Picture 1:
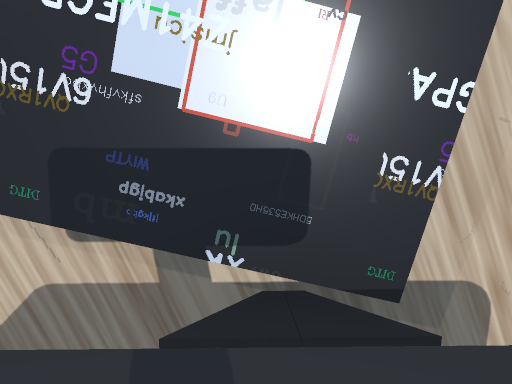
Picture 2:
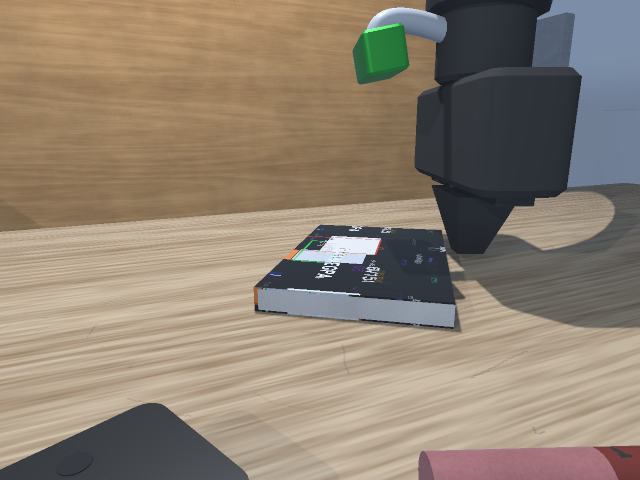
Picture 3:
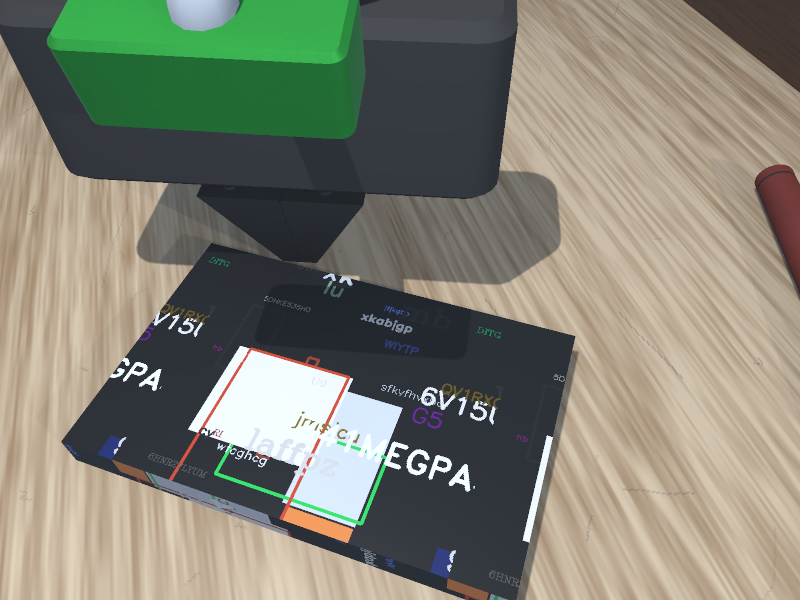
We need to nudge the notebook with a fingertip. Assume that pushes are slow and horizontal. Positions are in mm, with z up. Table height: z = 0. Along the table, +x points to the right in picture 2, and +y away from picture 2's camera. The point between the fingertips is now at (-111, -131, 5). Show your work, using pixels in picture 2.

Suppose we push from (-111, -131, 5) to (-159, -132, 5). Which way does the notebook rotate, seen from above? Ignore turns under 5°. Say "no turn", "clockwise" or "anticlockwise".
Center of mass: (367, 261)
Path: (466, 252) to (397, 252)
Looking along the push, its line passes 25 mm right of the center of mass.
Pushing on the right turns it counterclockwise.
Answer: anticlockwise
